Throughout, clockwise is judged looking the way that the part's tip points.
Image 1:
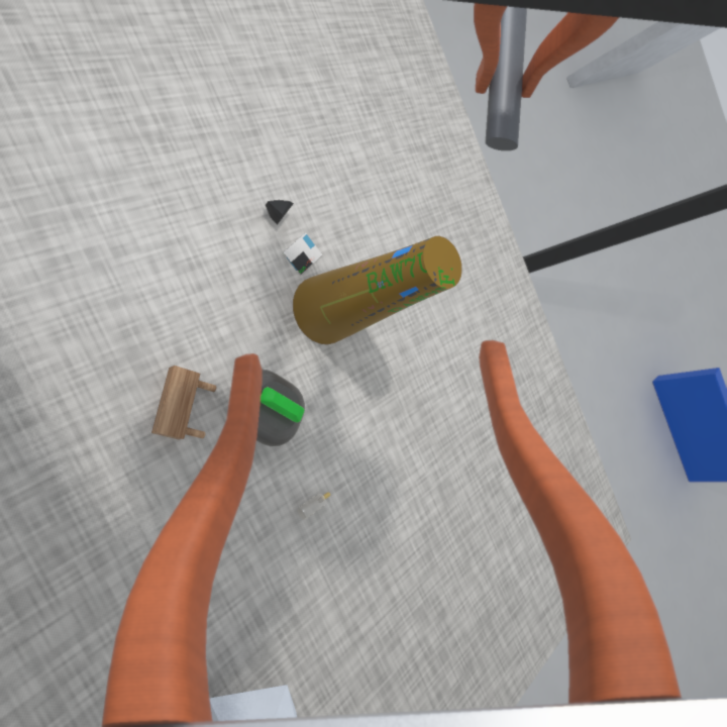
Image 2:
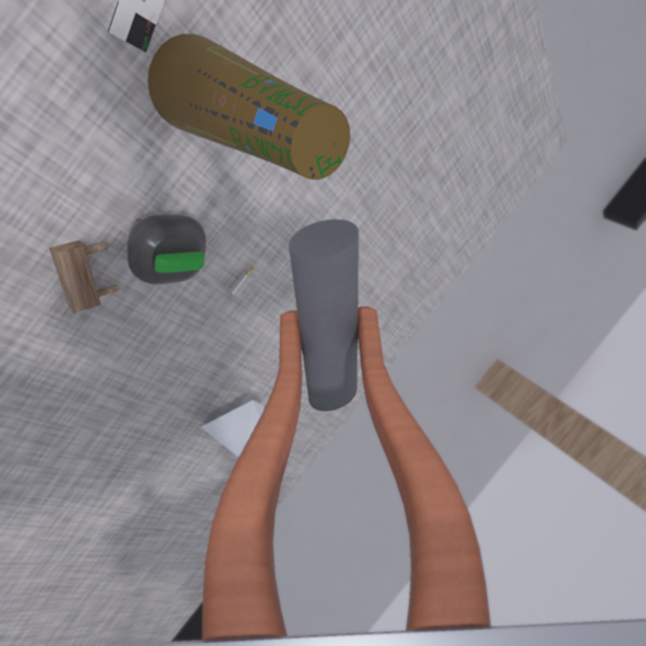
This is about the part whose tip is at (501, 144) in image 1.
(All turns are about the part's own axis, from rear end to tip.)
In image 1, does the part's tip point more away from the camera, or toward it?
Toward
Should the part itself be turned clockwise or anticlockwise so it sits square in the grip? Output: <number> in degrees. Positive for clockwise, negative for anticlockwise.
26
